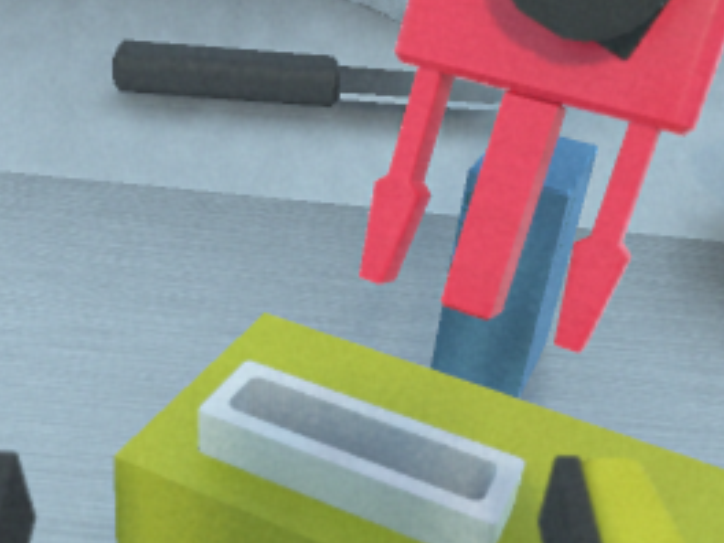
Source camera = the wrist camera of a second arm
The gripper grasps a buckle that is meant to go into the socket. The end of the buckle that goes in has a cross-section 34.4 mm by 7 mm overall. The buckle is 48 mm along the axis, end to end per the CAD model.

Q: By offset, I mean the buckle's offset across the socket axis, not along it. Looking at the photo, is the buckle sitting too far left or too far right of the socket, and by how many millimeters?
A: Too far right, 11.4 mm
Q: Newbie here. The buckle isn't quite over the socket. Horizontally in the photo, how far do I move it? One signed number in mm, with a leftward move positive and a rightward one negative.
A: +11.4 mm
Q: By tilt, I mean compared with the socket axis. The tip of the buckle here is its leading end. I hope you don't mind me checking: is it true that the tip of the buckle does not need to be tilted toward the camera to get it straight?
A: Yes
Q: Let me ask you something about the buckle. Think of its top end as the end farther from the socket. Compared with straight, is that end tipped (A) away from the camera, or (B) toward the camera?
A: A
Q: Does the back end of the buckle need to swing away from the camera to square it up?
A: No
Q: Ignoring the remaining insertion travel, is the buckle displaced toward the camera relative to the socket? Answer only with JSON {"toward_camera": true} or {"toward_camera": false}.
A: {"toward_camera": false}
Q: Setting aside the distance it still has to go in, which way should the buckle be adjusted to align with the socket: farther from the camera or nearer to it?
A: Nearer
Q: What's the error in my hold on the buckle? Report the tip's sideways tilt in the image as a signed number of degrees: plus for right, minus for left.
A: -6.4°
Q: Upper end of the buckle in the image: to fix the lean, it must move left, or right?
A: left
